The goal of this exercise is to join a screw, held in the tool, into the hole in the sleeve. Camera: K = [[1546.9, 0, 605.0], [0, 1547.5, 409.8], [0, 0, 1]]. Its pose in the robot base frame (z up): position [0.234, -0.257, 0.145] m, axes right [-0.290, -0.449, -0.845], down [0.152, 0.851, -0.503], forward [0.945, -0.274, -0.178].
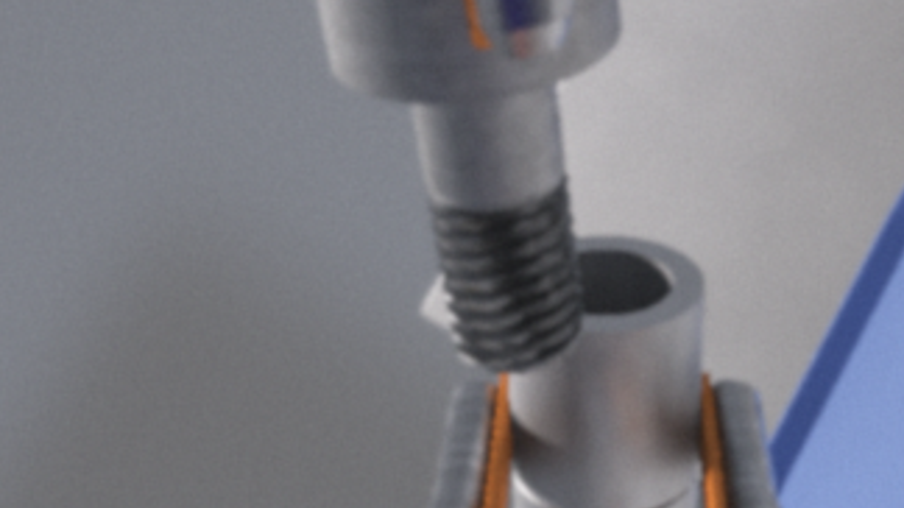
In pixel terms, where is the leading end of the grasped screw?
x=520, y=339
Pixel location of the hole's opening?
x=604, y=281
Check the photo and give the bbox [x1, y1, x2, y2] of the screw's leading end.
[456, 304, 584, 376]
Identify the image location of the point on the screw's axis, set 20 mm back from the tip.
x=483, y=88
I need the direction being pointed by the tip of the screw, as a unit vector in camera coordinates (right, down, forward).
[0.09, 0.80, 0.59]
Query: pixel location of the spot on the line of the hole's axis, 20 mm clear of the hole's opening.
x=604, y=37
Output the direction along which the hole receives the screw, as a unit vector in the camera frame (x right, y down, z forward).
[0.00, 0.83, 0.55]
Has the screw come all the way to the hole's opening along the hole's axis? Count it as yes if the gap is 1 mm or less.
Yes
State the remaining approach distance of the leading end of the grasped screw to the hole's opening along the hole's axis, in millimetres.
1 mm
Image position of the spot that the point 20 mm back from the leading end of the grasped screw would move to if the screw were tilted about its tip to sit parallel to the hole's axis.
x=510, y=81
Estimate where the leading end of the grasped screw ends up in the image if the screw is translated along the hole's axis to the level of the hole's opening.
x=520, y=345
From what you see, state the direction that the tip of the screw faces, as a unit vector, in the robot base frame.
[0.65, 0.48, -0.59]
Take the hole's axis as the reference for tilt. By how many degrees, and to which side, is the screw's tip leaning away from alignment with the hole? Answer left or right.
5.1 degrees, right
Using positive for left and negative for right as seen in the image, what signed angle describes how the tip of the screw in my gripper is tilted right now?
-5.1°
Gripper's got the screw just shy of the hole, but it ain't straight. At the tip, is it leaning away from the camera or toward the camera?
Away
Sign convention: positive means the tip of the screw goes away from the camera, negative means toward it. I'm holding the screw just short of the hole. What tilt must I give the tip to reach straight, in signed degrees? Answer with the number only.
-2.6
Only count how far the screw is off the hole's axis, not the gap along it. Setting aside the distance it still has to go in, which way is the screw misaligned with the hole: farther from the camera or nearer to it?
Nearer
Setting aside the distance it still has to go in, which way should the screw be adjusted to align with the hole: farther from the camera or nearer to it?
Farther
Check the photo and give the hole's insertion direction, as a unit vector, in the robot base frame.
[0.65, 0.56, -0.52]
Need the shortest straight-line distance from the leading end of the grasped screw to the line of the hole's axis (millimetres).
12 mm
